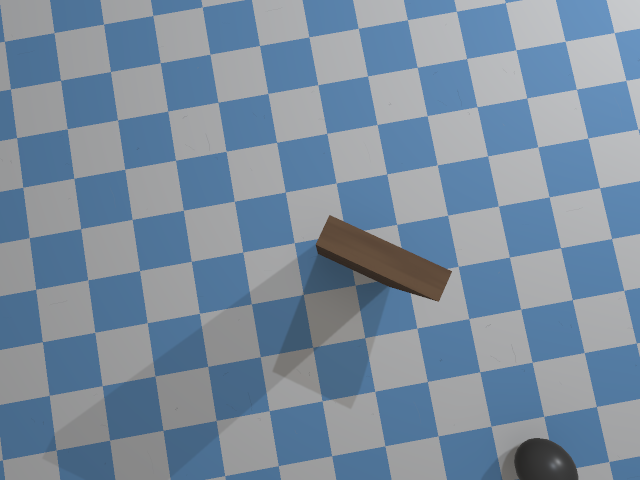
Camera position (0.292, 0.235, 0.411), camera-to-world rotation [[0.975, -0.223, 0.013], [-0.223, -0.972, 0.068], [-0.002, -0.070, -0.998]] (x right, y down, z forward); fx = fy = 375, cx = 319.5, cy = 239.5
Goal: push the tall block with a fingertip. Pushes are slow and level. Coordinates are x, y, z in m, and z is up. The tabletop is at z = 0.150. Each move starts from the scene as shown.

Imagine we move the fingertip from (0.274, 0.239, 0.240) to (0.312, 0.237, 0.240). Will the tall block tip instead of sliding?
Yes.

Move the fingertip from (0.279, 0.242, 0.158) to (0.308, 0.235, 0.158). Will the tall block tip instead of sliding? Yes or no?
No
